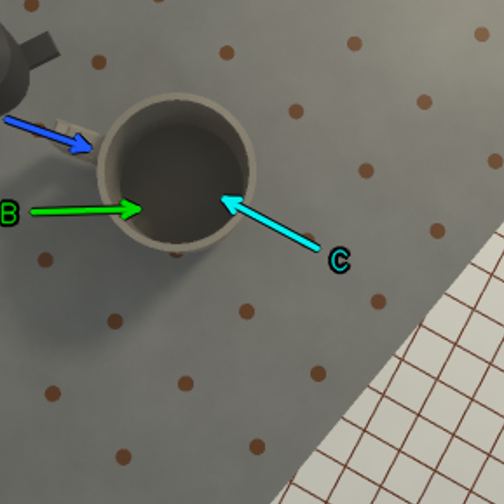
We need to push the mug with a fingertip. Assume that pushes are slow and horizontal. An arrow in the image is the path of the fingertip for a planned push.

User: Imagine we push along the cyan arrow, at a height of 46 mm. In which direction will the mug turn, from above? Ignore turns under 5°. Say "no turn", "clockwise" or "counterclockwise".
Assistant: no turn
